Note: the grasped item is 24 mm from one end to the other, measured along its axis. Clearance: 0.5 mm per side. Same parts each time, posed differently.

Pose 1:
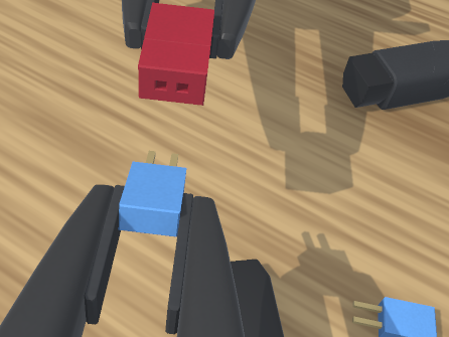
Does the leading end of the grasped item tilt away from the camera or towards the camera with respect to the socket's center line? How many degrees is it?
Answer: Away, 20°
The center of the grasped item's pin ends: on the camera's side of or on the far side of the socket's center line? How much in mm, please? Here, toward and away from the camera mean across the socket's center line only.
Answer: Far side, 4.5 mm
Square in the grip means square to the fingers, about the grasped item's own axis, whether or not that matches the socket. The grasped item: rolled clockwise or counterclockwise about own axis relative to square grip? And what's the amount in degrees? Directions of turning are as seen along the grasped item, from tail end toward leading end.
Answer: 0°
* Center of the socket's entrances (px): (171, 87)
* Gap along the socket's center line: 16.8 mm

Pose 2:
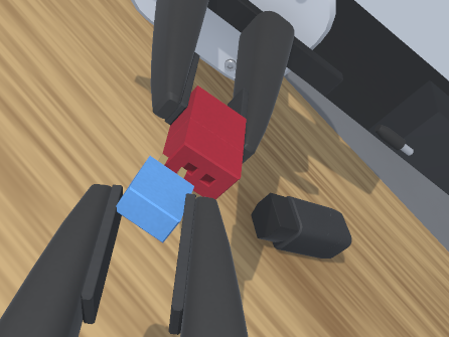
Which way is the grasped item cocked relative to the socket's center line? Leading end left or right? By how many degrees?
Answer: Right, 6°
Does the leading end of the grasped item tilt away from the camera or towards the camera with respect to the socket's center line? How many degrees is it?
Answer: Away, 16°
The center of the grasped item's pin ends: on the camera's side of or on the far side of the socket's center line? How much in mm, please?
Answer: Camera's side, 3.0 mm
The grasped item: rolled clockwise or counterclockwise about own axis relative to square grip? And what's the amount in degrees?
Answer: Clockwise, 28°
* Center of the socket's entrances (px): (198, 174)
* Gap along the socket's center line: 1.8 mm

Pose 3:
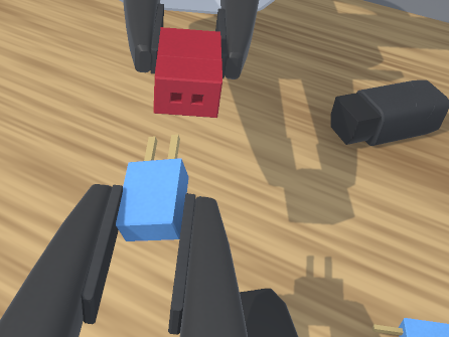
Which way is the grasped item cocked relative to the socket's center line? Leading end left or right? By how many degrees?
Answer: Right, 4°
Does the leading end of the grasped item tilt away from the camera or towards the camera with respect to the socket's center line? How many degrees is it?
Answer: Towards, 9°
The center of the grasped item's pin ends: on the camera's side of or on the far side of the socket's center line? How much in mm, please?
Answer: Camera's side, 1.1 mm
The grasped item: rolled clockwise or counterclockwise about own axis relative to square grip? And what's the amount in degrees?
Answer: Counterclockwise, 17°
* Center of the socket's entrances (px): (187, 98)
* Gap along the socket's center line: 16.3 mm

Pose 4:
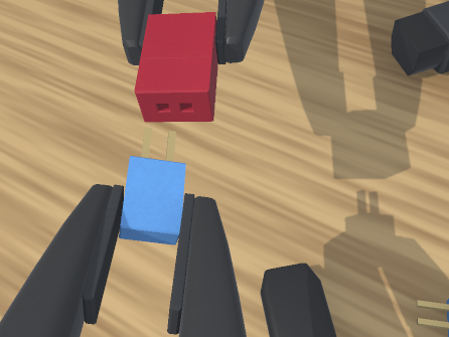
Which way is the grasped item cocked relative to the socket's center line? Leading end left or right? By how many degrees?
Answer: Left, 2°
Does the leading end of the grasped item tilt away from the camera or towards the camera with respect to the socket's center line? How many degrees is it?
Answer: Towards, 3°
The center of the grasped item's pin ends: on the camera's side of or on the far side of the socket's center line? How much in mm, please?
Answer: Far side, 0.3 mm
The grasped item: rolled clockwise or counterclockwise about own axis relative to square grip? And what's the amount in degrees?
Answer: Clockwise, 7°
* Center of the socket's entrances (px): (174, 107)
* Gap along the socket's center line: 6.5 mm

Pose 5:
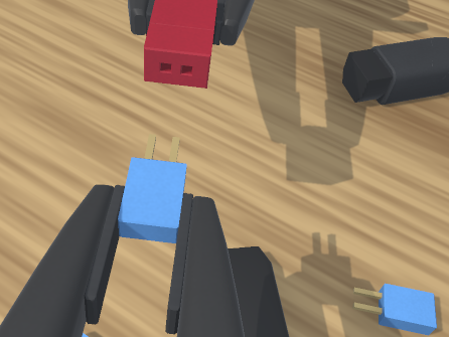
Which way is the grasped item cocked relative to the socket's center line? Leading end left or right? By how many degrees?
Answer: 0°
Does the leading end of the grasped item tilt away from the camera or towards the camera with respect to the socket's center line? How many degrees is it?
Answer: 0°
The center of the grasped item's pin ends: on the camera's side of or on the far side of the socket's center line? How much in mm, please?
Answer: 0.0 mm
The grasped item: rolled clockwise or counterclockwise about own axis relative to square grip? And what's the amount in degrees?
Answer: 0°
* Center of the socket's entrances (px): (176, 69)
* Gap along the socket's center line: 22.1 mm

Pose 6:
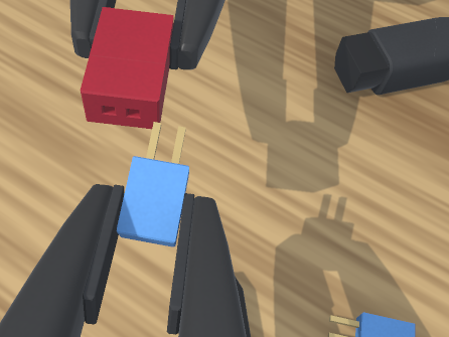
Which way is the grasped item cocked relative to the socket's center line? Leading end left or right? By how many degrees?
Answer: Right, 2°
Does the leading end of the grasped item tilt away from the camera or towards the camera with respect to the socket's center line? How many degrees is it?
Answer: Towards, 14°
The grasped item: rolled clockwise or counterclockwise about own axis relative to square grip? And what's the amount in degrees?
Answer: 0°
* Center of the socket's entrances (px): (121, 112)
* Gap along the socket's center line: 2.3 mm

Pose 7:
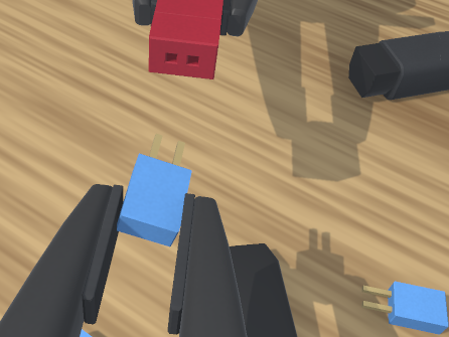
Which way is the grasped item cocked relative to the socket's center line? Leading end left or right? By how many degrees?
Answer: Right, 4°
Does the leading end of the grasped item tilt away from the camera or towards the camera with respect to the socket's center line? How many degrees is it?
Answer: Away, 2°
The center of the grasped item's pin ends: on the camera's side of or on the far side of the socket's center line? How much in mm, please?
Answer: Far side, 4.7 mm
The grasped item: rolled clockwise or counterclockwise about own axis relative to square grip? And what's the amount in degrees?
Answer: Clockwise, 13°
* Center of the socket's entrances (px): (182, 59)
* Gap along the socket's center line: 21.0 mm

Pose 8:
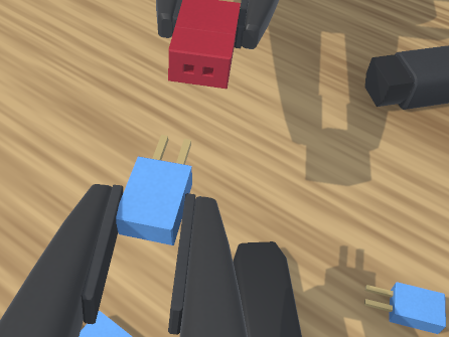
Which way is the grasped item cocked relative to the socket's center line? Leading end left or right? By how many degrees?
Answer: Right, 5°
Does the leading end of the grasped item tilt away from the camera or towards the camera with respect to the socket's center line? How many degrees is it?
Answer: Towards, 1°
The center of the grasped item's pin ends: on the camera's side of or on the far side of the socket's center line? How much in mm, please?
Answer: Camera's side, 6.0 mm
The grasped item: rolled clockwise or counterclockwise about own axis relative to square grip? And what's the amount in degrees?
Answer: Counterclockwise, 5°
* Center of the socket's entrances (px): (198, 70)
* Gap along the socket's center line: 29.4 mm
